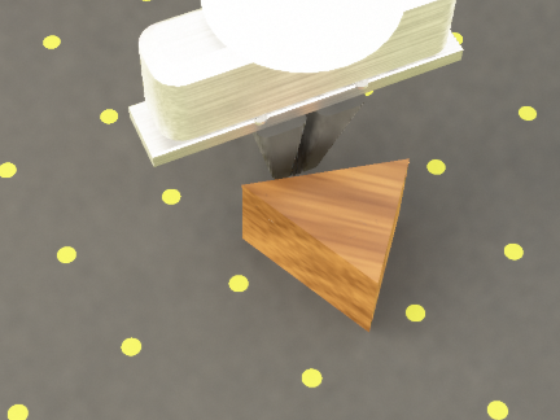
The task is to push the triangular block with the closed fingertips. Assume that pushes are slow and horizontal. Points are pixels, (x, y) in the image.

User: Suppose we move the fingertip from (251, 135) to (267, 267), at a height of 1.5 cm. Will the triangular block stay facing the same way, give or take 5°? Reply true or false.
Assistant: false
